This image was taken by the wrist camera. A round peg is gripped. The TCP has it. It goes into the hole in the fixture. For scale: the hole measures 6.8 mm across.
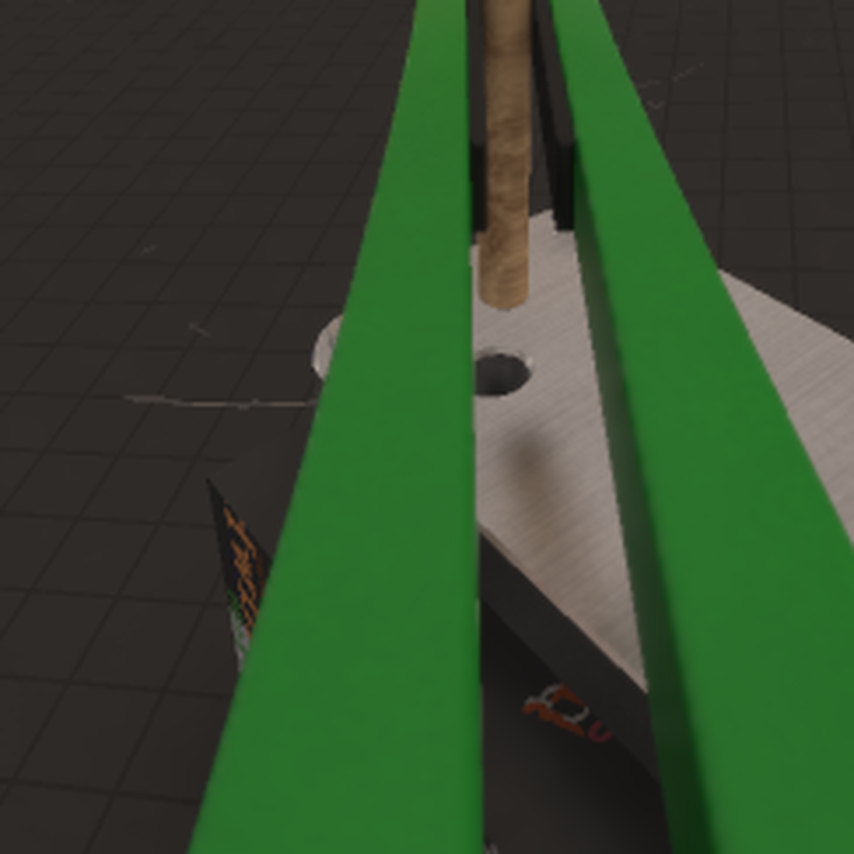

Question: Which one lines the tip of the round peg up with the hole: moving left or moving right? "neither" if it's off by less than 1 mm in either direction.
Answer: left
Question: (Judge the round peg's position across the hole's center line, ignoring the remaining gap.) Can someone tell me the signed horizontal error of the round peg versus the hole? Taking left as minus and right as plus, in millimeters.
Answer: +1.8 mm
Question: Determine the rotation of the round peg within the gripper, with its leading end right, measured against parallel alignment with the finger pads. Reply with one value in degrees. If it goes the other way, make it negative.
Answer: 0
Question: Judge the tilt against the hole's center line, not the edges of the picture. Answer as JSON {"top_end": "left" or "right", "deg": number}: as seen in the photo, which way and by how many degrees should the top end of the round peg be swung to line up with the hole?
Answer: {"top_end": "left", "deg": 7}
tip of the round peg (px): x=503, y=295
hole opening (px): x=494, y=371
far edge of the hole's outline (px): x=492, y=350
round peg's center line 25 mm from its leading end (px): x=504, y=57
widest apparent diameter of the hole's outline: 68 px
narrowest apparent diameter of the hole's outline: 43 px
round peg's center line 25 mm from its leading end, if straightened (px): x=472, y=58
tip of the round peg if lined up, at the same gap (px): x=484, y=296
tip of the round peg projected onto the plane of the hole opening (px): x=513, y=370
